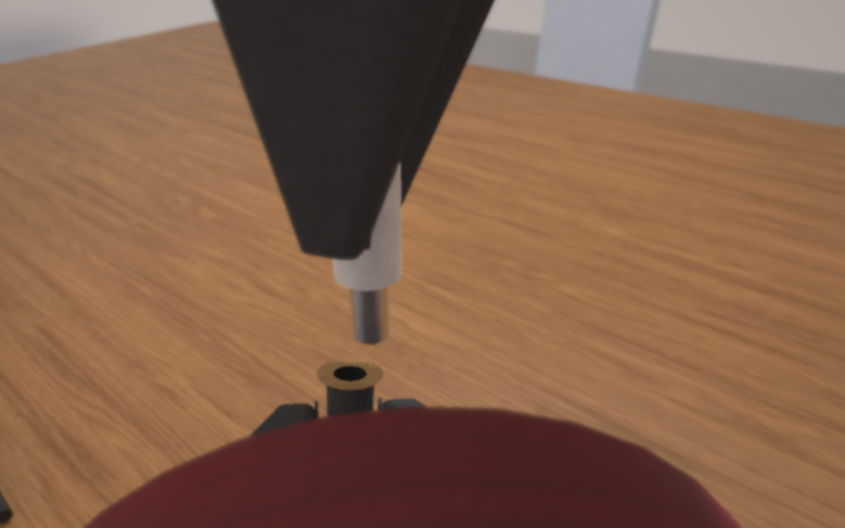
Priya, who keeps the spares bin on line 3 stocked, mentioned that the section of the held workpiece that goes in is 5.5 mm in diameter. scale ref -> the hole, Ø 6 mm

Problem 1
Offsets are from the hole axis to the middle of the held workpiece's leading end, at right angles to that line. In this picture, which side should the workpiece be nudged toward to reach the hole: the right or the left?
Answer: It should be nudged toward the left.
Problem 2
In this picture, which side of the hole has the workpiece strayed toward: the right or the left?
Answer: It has strayed toward the right.
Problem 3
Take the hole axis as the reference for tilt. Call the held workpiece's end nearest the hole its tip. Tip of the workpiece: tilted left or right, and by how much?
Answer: Right by 3°
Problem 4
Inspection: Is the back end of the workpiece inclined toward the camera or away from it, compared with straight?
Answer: The back end is inclined 11° toward the camera.
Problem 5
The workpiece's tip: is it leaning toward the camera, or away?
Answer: away
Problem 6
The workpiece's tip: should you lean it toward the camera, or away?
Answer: toward
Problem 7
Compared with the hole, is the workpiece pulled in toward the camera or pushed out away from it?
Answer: Pulled in
